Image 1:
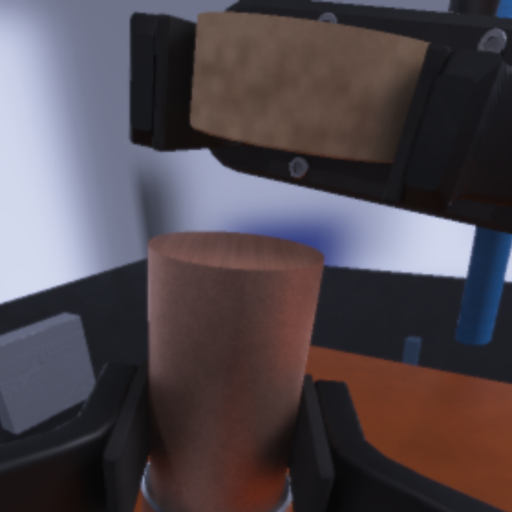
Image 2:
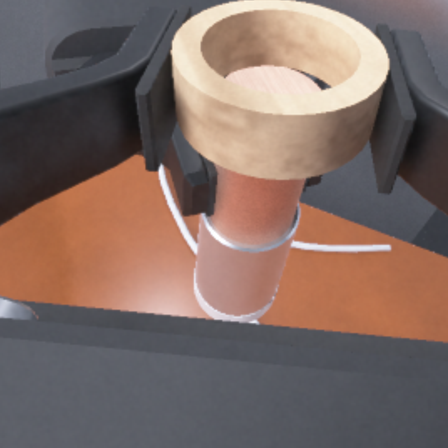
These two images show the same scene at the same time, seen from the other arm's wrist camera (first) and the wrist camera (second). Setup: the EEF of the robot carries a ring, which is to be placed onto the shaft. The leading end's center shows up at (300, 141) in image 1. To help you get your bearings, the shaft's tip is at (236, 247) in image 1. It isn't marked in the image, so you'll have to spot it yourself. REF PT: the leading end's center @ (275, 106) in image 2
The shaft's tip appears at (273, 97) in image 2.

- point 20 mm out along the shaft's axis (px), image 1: (251, 70)
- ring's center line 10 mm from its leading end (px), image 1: (316, 59)
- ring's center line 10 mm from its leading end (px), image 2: (279, 59)
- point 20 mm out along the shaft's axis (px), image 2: (288, 22)
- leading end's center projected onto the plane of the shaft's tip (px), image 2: (264, 156)
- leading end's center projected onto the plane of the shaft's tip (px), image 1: (288, 232)
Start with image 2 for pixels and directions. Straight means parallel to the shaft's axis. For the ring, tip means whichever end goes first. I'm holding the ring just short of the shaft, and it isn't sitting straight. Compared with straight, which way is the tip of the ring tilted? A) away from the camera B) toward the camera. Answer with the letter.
B
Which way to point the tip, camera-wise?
Away from the camera.
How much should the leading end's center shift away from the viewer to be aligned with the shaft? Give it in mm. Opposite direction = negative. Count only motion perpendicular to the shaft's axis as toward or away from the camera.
18.1
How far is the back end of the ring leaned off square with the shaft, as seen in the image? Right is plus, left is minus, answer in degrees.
-5°
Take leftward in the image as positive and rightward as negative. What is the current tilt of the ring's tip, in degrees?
-5°
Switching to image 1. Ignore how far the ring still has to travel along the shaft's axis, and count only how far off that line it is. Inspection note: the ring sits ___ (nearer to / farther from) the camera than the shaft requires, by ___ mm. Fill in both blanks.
Farther from, 16.5 mm
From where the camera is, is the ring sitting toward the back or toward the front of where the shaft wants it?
back
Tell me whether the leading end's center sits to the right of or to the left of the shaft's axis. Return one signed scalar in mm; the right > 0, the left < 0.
7.6
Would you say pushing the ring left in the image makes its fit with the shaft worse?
No
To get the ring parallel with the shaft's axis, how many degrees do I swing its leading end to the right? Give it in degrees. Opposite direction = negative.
4
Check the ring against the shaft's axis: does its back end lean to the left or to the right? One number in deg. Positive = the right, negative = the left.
4
